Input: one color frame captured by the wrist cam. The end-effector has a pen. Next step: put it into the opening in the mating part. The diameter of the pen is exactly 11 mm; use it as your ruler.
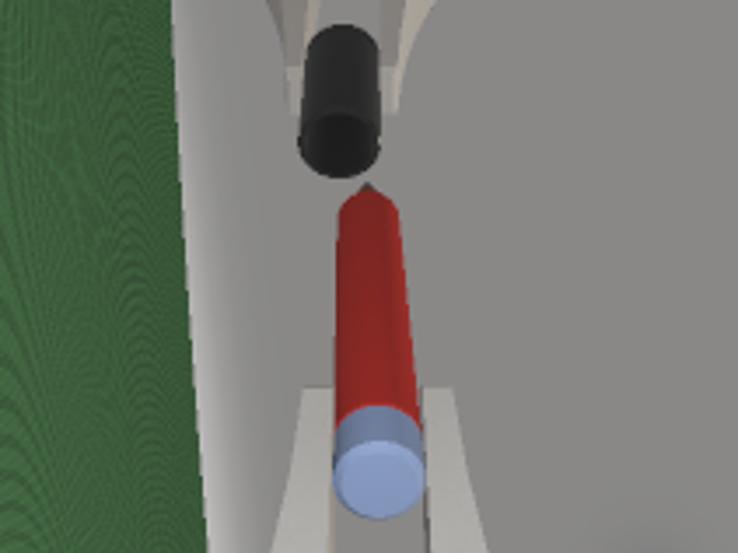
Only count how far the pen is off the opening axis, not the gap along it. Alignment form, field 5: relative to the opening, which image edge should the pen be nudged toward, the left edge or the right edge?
Left edge

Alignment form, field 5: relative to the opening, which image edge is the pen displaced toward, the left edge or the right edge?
Right edge

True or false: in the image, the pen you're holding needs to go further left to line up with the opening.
True

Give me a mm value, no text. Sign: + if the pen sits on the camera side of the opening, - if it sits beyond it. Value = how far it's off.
-2

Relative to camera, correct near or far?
Near

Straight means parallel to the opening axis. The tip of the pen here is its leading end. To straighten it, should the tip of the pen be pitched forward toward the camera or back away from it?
The tip should be pitched forward toward the camera.

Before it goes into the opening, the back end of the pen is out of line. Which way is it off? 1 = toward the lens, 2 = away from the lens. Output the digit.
1

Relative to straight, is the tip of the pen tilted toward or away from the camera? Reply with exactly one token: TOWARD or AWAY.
AWAY
